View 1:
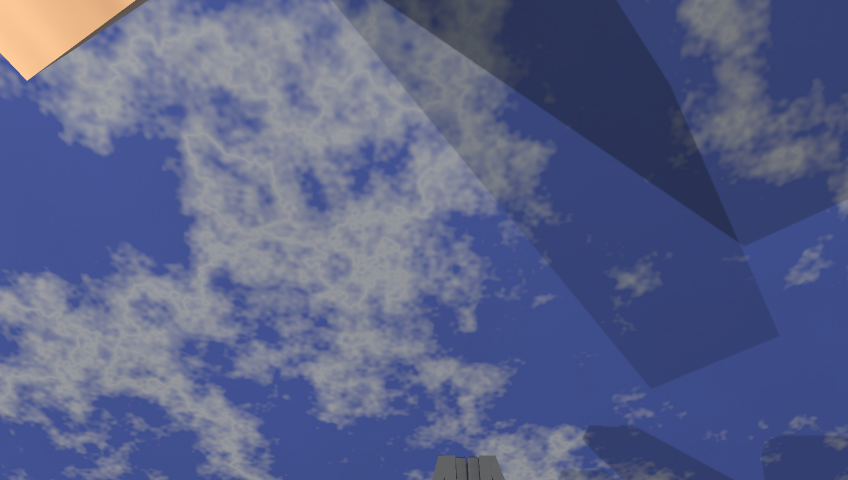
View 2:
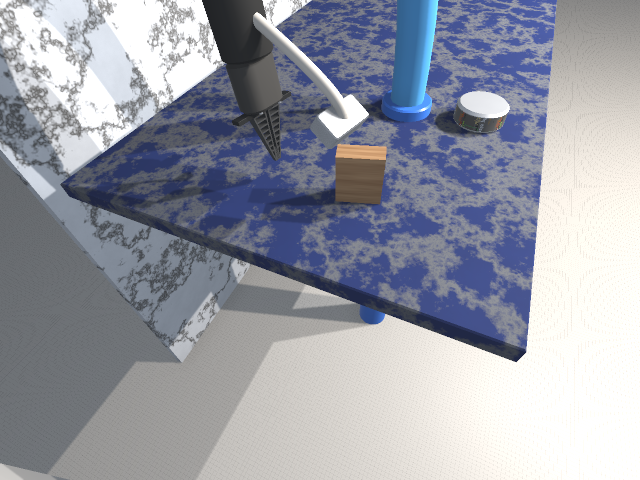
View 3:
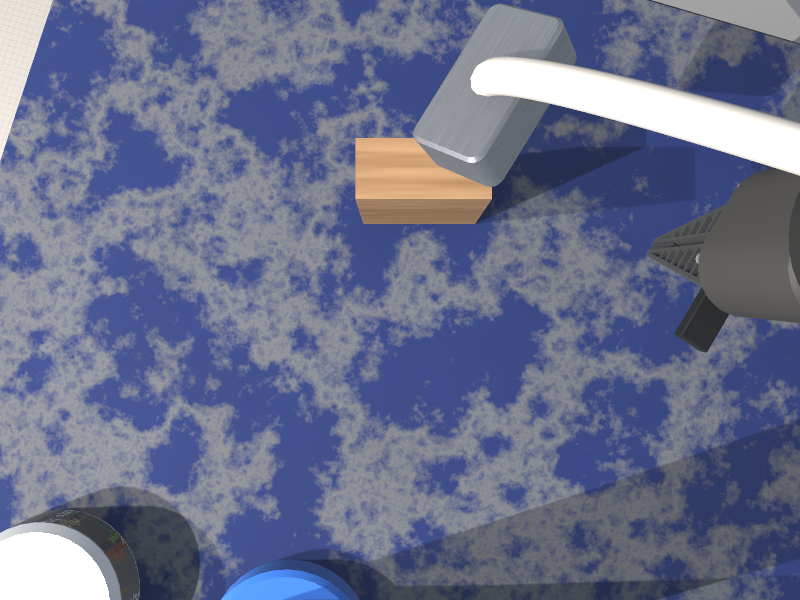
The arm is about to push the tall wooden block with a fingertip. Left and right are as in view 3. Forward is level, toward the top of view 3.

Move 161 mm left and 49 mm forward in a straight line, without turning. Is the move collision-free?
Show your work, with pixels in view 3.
Path of the gripper's tip: (655, 249) to (348, 156)
Height above the table: 32 mm to 32 mm
After 91 mm, a finger hits the tall wooden block at (484, 208).
Answer: No.
